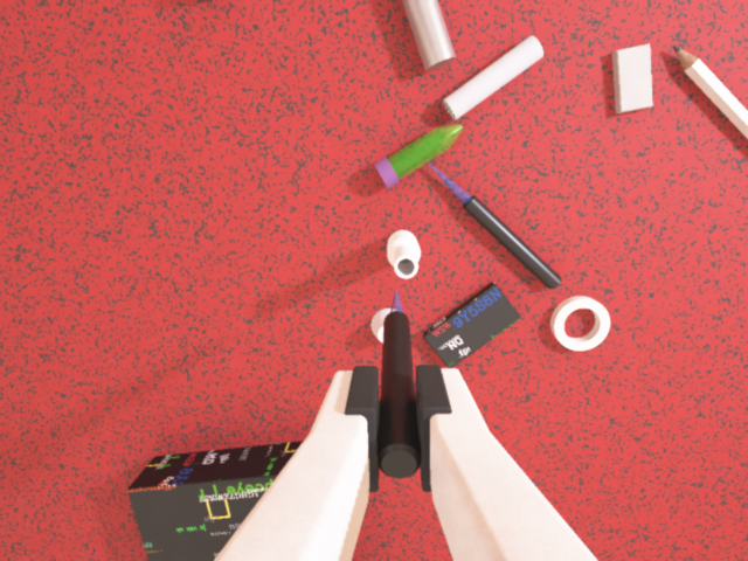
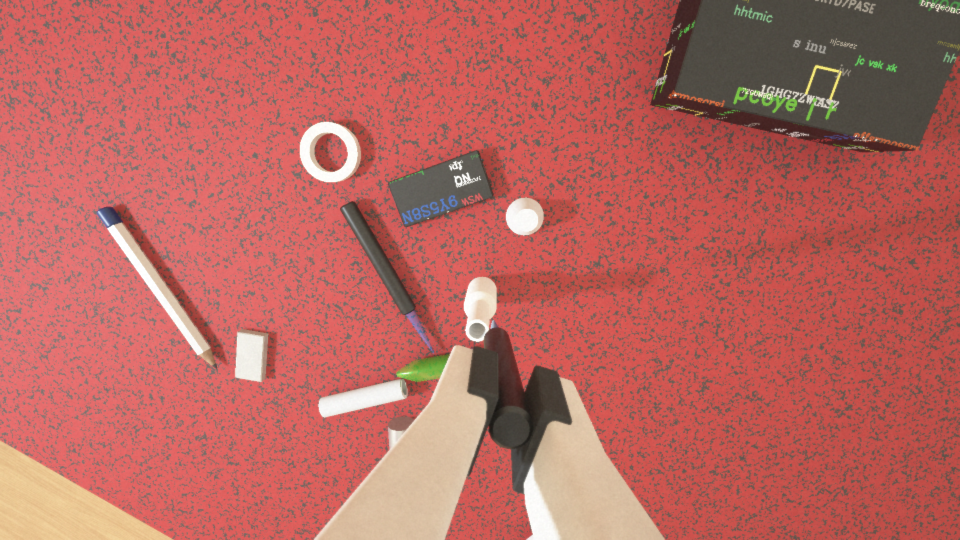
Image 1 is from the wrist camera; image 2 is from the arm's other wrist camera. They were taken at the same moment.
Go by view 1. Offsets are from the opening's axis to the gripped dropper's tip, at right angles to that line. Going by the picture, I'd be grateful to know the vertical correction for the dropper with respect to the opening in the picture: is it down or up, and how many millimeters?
Up, 9.9 mm

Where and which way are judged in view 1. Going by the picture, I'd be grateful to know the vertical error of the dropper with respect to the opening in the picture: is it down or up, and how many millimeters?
Down, 9.9 mm

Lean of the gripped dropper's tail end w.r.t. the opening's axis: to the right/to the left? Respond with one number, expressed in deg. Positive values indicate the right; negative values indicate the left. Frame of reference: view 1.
0

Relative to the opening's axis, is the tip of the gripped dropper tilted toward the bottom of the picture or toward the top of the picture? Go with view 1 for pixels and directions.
up

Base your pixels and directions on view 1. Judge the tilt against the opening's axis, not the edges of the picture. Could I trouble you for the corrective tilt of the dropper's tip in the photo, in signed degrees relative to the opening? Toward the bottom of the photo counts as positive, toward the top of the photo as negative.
+7°

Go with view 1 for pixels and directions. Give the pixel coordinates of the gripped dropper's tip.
(395, 292)

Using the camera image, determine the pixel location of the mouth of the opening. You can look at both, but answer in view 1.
(406, 267)

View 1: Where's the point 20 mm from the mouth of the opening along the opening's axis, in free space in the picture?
(407, 276)

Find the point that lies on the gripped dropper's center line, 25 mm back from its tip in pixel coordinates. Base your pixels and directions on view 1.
(396, 315)

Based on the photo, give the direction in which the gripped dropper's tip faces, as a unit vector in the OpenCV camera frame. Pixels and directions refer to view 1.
[0.04, -0.34, 0.94]

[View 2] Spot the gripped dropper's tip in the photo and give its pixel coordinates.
(493, 321)

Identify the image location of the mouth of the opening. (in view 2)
(477, 330)

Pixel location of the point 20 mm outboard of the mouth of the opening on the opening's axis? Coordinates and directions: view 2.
(475, 347)

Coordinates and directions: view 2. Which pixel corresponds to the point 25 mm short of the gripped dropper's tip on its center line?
(495, 335)

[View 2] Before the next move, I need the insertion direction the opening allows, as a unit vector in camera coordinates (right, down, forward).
[0.04, -0.23, 0.97]

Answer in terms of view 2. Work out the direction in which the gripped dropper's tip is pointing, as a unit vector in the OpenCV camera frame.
[-0.01, -0.11, 0.99]

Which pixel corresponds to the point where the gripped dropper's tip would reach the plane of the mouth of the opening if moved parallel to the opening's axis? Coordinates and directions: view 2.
(493, 315)

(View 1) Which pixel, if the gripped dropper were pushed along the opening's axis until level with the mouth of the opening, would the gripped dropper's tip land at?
(395, 287)
